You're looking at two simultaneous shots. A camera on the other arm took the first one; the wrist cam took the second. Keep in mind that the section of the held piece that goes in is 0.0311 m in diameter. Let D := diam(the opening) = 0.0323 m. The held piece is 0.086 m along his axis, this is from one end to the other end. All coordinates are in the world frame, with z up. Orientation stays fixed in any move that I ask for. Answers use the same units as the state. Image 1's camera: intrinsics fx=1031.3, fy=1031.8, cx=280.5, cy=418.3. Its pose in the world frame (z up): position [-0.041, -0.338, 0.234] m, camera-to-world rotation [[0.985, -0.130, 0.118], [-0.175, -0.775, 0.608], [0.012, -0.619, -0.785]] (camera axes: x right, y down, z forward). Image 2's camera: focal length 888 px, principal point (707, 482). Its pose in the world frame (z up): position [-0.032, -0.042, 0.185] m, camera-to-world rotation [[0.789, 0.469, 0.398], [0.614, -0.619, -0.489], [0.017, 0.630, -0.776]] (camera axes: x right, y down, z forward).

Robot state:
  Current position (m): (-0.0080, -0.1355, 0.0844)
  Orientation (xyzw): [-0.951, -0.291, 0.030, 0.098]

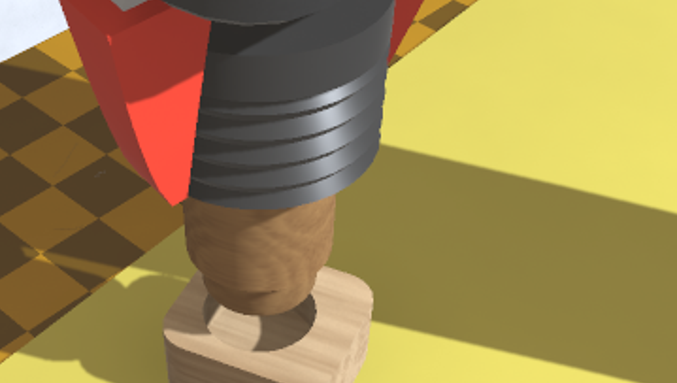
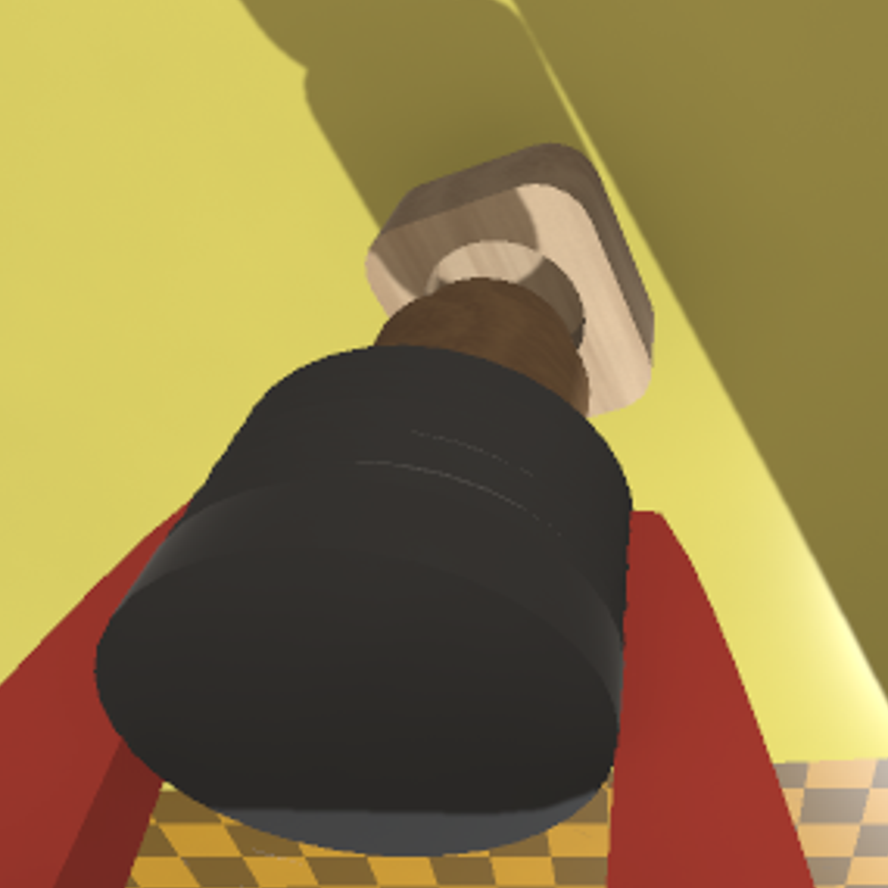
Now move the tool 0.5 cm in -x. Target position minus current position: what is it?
(-0.0050, 0.0000, 0.0000)
